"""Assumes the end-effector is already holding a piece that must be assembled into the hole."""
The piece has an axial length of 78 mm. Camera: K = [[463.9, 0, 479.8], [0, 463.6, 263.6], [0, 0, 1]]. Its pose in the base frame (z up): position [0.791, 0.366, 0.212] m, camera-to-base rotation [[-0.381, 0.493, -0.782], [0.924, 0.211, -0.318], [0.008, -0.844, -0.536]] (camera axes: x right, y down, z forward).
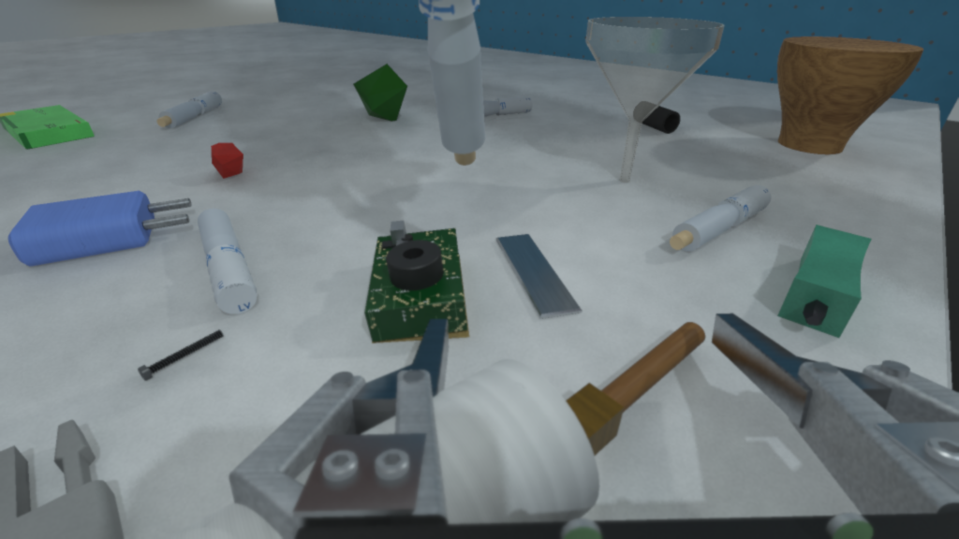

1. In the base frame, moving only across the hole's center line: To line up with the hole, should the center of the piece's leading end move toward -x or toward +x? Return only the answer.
+x
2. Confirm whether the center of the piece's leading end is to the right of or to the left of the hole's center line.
right
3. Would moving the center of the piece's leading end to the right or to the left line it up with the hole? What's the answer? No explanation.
left
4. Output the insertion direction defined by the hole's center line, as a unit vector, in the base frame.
[-0.04, 0.07, -1.00]
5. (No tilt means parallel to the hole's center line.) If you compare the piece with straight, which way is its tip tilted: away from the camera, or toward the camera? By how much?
Away from the camera, 23 degrees
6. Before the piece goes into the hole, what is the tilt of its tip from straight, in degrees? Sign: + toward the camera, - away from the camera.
-23°
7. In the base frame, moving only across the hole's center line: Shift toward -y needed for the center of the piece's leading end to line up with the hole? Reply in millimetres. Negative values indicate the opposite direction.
18
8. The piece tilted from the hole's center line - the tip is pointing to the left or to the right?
right
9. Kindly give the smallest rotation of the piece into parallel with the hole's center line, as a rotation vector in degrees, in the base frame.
[10, -21, -2]
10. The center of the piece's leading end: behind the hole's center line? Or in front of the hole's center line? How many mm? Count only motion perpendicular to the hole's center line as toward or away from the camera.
behind, 1 mm
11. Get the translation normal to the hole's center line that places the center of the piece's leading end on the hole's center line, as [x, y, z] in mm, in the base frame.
[11.3, -17.8, -1.8]
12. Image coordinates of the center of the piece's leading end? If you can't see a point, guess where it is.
(465, 158)
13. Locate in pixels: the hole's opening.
(413, 253)
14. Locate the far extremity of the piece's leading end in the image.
(463, 151)
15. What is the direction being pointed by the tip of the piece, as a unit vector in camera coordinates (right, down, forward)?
[0.05, 0.55, 0.83]
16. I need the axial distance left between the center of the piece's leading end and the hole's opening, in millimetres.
31 mm
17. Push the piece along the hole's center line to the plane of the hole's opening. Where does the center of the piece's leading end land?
(473, 244)
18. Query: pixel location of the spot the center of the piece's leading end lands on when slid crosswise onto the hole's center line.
(397, 167)
